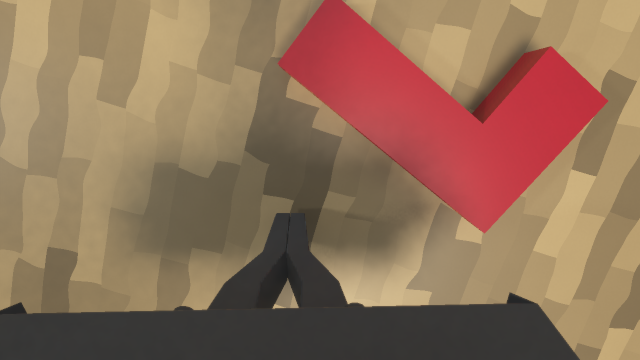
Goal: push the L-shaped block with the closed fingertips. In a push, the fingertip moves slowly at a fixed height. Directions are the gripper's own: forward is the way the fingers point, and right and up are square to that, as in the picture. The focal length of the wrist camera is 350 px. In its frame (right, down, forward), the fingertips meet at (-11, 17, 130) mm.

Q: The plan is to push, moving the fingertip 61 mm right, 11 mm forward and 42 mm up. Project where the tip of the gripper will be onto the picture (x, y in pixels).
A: (460, 105)

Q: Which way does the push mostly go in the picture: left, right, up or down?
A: right

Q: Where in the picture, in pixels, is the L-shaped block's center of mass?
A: (439, 118)

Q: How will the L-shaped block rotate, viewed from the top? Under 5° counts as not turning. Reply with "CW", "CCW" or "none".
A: none
